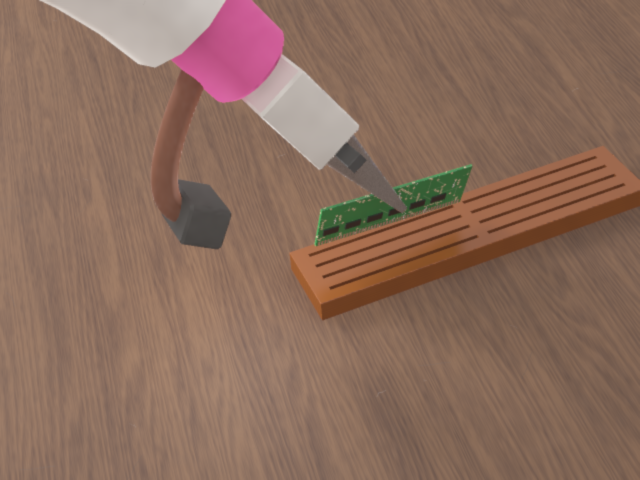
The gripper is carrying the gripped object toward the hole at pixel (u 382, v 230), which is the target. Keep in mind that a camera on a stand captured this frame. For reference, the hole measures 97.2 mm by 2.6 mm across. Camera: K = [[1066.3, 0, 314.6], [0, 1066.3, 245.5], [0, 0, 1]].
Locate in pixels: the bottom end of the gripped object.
(388, 223)
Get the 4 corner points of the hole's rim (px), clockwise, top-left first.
(310, 253), (450, 205), (452, 208), (312, 256)
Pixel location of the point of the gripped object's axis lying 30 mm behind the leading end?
(397, 191)
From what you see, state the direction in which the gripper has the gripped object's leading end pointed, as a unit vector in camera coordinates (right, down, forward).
[-0.10, 0.57, 0.81]
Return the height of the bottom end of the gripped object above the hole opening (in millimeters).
15.4 mm
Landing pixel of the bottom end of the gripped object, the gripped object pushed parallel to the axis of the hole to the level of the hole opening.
(389, 242)
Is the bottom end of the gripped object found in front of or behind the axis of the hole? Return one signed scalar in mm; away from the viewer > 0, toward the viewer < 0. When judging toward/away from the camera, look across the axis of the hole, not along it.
-10.5
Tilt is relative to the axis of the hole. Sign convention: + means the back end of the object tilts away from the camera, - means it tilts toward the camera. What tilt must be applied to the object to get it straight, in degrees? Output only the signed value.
+11
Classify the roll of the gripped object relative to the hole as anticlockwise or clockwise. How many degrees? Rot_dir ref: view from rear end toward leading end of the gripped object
Anticlockwise, 1 degree
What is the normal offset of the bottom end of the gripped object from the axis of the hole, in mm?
11.2 mm
